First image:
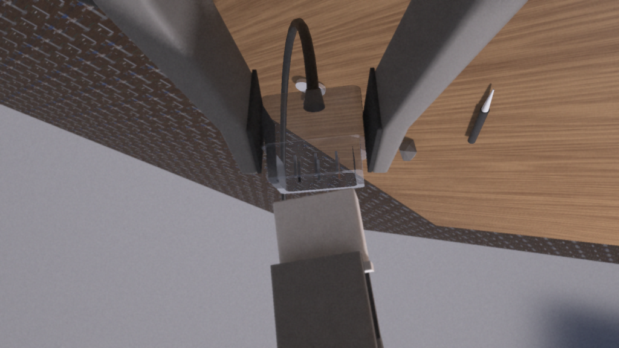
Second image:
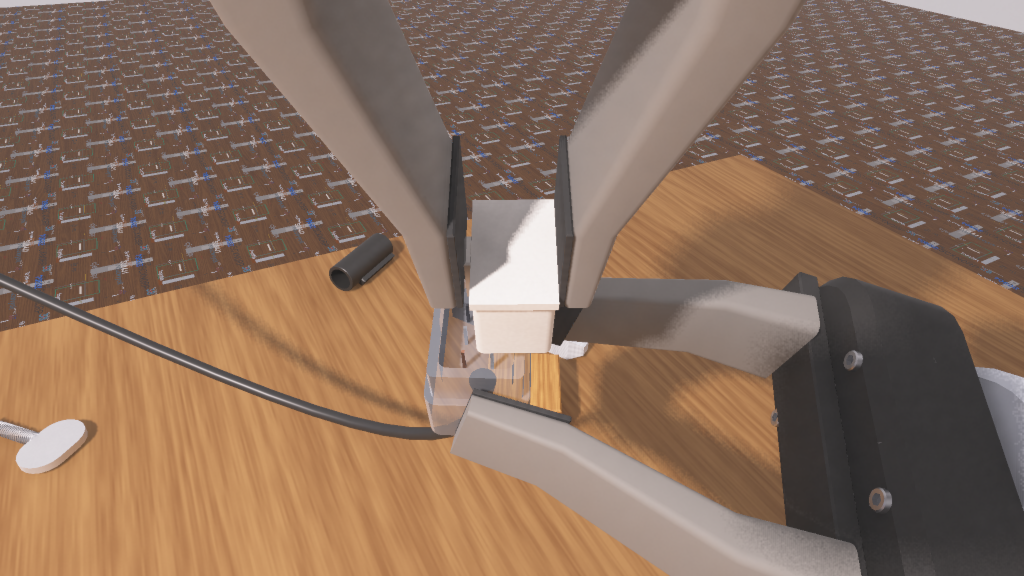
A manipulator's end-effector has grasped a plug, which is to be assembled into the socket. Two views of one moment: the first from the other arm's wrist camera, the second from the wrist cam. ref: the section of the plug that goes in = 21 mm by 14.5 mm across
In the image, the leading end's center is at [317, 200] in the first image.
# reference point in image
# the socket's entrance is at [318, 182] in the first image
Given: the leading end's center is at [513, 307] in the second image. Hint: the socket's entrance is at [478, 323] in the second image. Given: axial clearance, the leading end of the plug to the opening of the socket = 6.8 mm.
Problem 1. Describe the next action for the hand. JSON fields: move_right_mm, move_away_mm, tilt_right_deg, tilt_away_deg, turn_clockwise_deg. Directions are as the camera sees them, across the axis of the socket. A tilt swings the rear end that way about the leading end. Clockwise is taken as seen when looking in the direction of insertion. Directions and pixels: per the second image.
{"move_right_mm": -7.3, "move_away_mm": 0.9, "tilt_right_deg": 0, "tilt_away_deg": 5, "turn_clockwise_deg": 2}
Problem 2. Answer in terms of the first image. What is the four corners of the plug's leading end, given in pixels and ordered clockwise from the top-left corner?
[271, 202], [353, 186], [358, 199], [286, 212]
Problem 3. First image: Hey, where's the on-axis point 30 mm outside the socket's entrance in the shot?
[324, 291]
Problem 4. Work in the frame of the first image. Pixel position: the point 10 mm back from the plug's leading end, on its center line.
[322, 237]
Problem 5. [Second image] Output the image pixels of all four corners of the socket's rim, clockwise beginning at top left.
[447, 282], [516, 283], [513, 369], [437, 367]
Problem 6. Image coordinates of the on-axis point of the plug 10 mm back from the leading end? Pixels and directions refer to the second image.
[513, 280]
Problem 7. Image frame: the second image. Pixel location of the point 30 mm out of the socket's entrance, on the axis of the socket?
[472, 225]
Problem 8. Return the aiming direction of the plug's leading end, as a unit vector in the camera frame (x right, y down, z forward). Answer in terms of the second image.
[0.00, 0.53, 0.85]
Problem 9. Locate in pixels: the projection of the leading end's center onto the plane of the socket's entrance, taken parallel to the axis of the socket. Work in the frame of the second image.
[513, 326]
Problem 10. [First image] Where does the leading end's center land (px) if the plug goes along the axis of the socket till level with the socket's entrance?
[315, 175]
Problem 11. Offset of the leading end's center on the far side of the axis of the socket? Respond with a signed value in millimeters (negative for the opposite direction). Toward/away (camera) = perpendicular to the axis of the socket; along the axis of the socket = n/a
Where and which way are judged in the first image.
-7.3
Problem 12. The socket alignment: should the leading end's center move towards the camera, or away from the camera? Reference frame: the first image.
away
